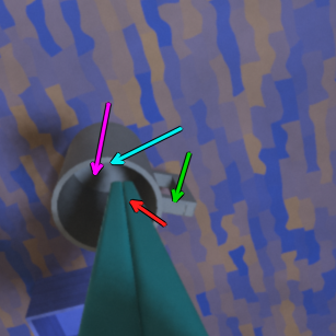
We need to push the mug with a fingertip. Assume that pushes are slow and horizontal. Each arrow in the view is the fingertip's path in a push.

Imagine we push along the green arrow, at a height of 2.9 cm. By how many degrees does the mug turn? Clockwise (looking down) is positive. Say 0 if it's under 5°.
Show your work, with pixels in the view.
The push goes from (189, 153) to (175, 200).
In the view, it goes mostly down.
The center of mass is at (114, 176).
The push's line passes right of the center of mass.
Pushing down, right of the center of mass, turns it clockwise.
Answer: 24
